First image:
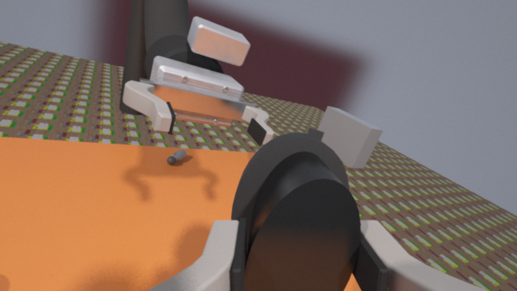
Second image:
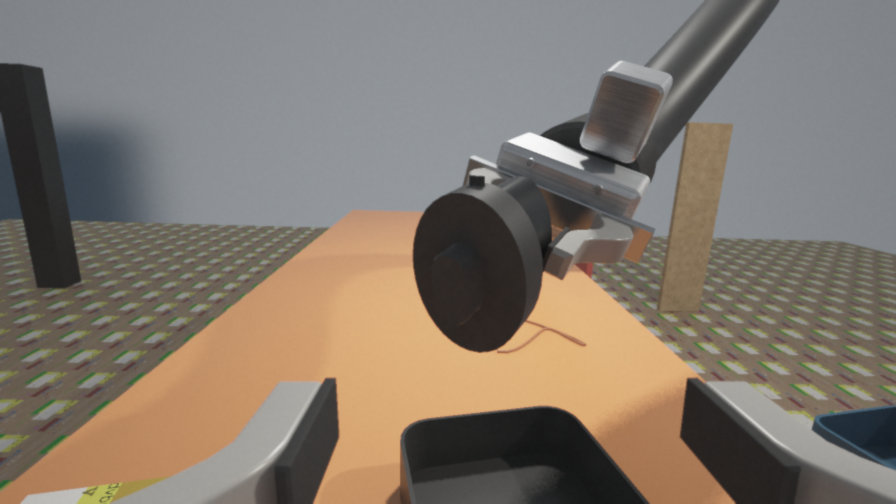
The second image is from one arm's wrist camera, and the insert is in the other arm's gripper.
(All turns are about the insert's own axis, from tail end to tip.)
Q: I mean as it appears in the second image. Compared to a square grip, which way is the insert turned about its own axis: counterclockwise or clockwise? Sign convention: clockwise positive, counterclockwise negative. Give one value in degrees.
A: -18
